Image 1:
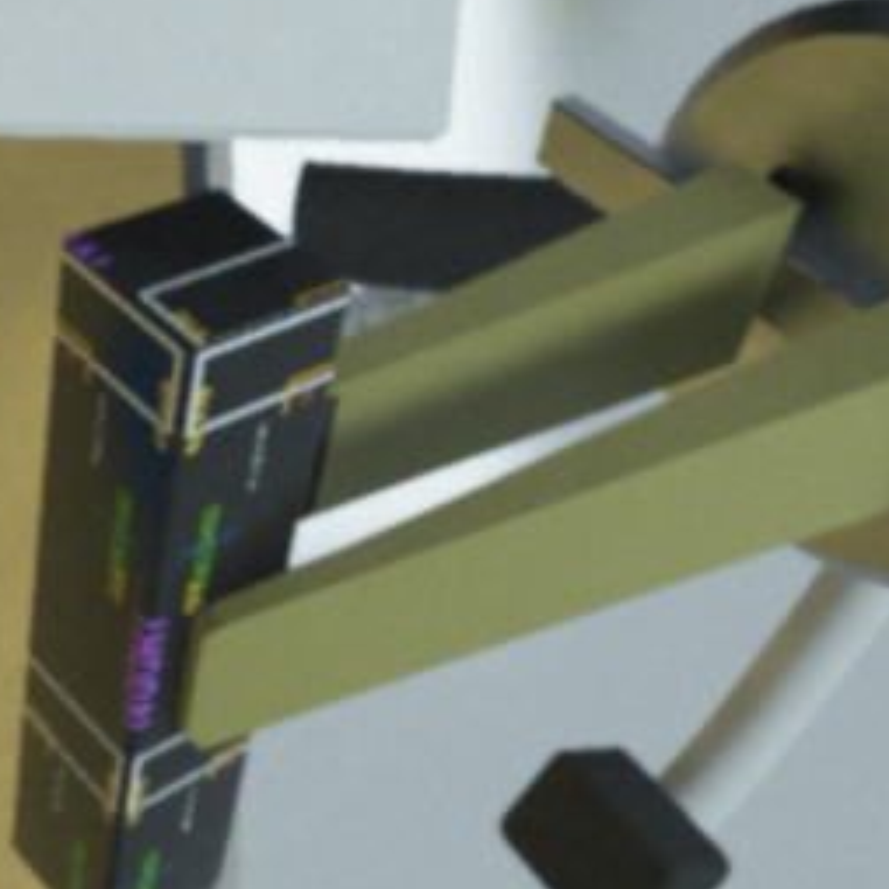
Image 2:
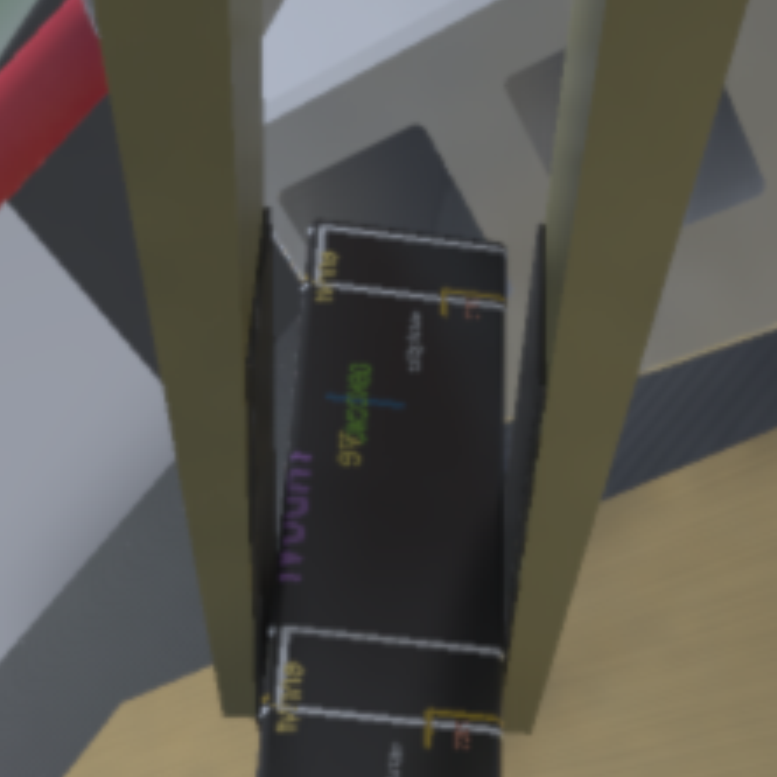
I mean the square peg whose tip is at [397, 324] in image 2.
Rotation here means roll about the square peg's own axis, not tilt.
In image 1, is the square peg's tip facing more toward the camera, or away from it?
toward

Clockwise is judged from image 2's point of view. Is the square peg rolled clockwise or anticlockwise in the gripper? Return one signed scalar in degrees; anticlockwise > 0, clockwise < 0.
-4
